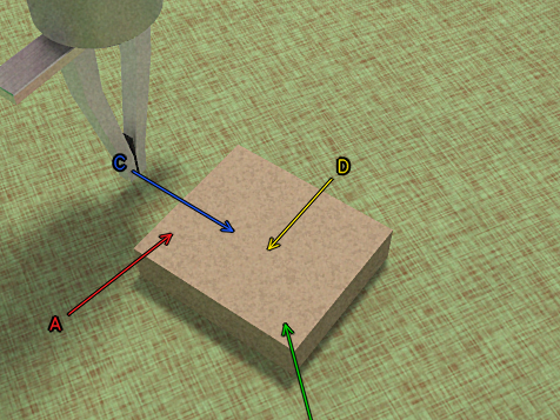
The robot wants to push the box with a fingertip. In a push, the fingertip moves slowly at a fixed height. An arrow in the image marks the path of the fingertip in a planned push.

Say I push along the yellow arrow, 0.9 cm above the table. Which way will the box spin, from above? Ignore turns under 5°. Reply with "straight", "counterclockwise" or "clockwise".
straight
